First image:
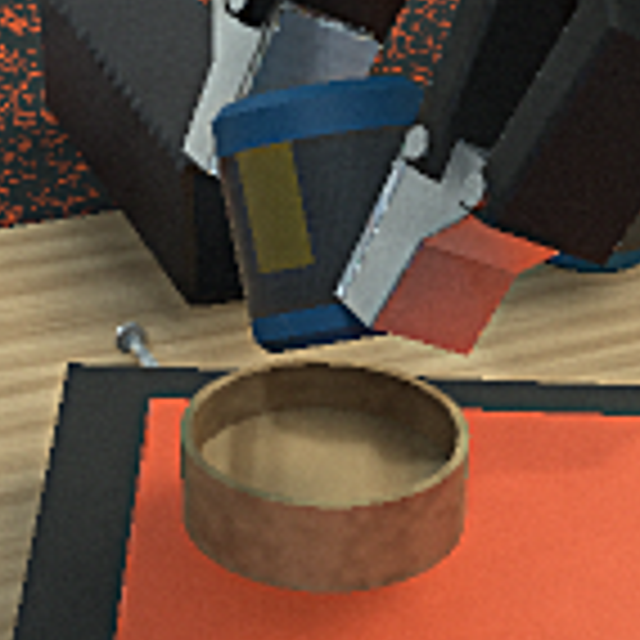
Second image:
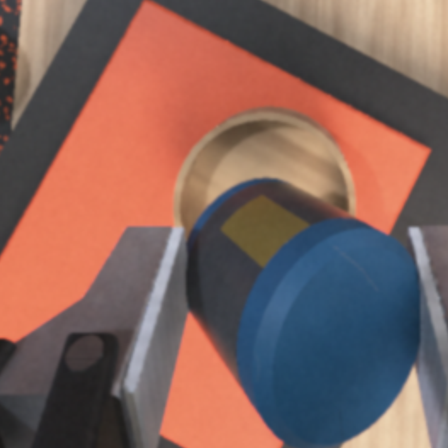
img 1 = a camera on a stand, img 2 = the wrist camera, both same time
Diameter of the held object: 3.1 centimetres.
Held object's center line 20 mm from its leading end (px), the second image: [301, 295]
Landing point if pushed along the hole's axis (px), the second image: [258, 226]
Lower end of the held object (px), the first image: [362, 338]
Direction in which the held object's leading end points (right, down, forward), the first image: [0.17, 0.97, 0.20]
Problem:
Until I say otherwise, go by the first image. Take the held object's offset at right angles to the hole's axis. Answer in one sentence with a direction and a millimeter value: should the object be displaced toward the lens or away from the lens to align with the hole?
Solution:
It should be displaced 1.1 mm toward the lens.
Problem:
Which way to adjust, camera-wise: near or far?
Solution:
Near.
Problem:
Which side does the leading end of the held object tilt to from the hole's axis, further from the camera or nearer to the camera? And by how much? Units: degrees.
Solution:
29° nearer
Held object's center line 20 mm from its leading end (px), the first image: [335, 201]
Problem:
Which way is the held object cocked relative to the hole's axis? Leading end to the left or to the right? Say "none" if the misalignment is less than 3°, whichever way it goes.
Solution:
Right
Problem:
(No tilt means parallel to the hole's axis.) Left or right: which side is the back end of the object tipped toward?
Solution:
Left
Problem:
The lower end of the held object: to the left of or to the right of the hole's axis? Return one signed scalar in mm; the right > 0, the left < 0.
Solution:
5.1
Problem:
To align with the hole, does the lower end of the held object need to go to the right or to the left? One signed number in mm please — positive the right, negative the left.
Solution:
-5.1
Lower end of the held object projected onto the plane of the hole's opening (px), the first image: [360, 426]
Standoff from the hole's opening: 15.0 mm
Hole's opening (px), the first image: [326, 429]
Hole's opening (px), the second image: [264, 205]
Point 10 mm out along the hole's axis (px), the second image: [260, 219]
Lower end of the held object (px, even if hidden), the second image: [251, 251]
